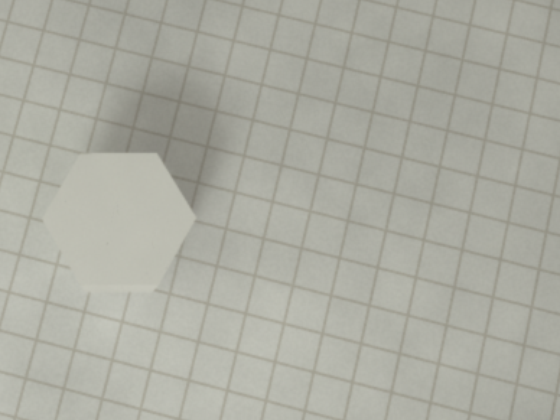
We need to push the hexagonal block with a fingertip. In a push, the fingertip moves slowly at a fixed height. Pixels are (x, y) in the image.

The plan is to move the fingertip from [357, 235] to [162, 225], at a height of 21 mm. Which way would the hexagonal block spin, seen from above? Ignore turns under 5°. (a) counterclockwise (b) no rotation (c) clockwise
b
